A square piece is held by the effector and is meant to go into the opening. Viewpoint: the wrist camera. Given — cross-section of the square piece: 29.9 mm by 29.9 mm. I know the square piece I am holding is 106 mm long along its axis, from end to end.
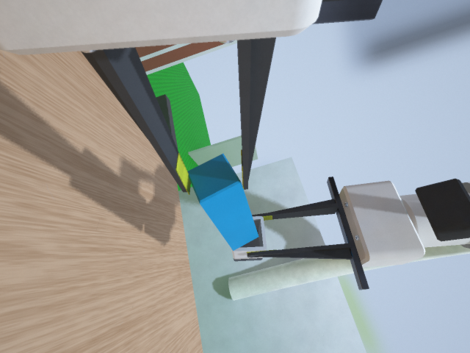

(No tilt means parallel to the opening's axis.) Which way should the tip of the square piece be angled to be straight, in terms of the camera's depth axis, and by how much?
Away from the camera, 3°

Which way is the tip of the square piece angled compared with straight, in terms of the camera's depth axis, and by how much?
Toward the camera, 3°

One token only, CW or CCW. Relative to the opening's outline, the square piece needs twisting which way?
CW

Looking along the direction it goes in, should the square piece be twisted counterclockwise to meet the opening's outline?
No.

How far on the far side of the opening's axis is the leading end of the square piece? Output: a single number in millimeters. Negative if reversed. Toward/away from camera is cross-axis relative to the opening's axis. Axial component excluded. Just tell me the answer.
-0.6

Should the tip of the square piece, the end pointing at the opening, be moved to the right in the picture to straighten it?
No

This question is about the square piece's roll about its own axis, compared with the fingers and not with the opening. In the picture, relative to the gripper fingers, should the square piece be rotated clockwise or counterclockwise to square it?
It should be rotated clockwise.

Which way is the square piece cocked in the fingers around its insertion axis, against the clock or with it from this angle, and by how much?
Against the clock, 24°
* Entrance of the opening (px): (248, 233)
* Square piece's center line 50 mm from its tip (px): (229, 211)
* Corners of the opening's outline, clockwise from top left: (233, 220), (260, 219), (263, 246), (234, 247)
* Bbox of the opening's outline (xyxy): [233, 219, 263, 247]
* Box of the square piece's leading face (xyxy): [223, 215, 257, 249]
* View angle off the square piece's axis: 23°
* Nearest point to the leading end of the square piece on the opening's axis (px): (248, 231)
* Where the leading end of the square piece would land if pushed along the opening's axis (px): (240, 233)
